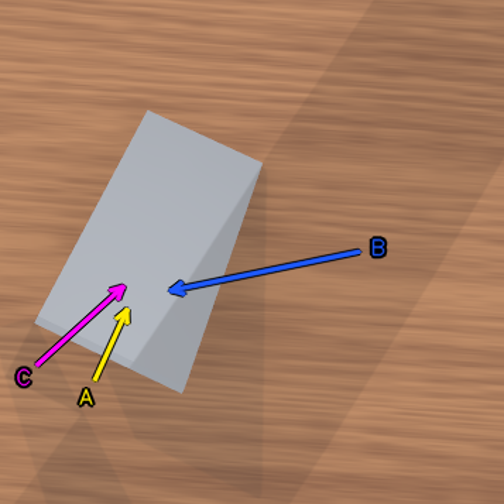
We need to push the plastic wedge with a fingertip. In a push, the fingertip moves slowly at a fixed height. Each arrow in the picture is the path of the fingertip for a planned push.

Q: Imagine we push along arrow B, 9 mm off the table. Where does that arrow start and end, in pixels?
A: From (358, 251) to (171, 290)

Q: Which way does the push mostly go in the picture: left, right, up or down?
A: left

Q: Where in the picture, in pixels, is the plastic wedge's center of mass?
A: (150, 257)

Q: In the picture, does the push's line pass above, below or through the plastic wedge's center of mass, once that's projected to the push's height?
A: Below it

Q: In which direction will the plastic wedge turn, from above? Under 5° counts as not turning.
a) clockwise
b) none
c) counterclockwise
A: a
